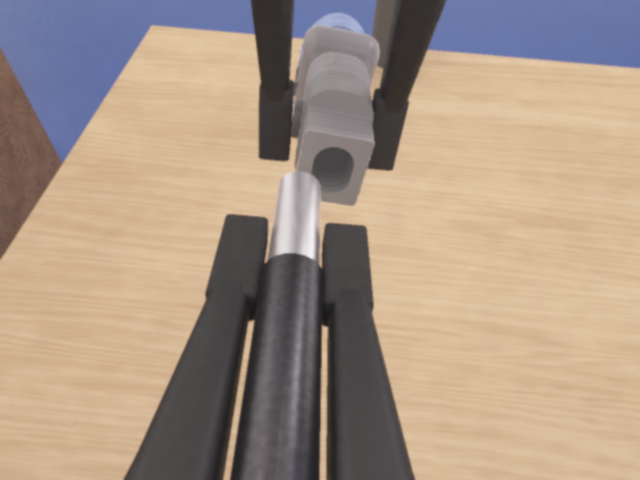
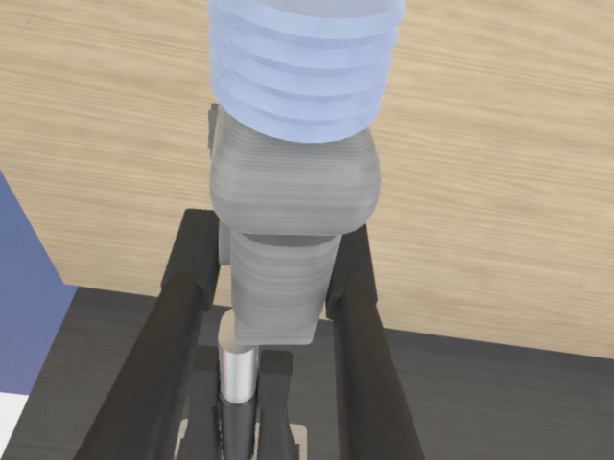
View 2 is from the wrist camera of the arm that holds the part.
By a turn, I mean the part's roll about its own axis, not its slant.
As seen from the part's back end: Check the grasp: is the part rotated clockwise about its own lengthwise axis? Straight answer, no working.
No

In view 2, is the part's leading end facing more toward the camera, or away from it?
Away

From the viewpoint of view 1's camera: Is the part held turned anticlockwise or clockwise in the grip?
Clockwise

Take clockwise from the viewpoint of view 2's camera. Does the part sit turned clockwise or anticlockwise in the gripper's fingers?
Anticlockwise
